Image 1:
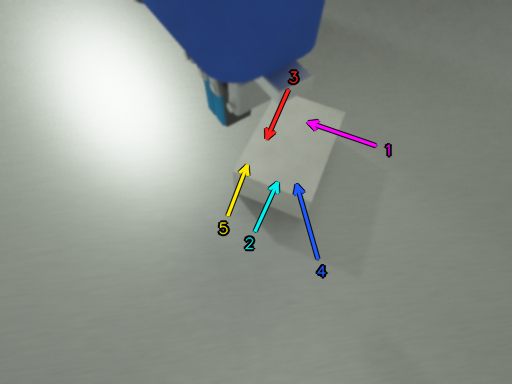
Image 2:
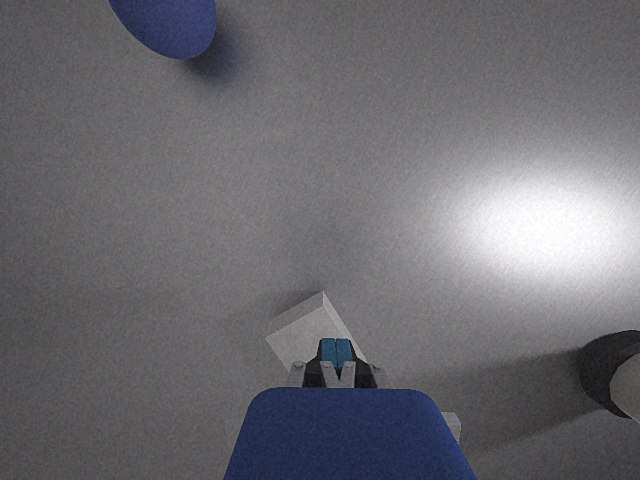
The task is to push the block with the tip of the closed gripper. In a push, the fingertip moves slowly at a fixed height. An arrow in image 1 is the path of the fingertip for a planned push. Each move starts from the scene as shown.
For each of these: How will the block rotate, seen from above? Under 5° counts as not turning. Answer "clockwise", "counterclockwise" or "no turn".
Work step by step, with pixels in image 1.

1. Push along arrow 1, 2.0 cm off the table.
Center of mass: [289, 152]
Path: [375, 145] to [309, 122]
Looking along the push, its line passes 3.4 cm right of the center of mass.
Pushing on the right turns it counterclockwise.
Answer: counterclockwise

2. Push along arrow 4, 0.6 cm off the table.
Center of mass: [289, 152]
Path: [317, 258] to [296, 185]
Looking along the push, its line passes 0.1 cm right of the center of mass.
That leaves almost no lever to turn it.
Answer: no turn
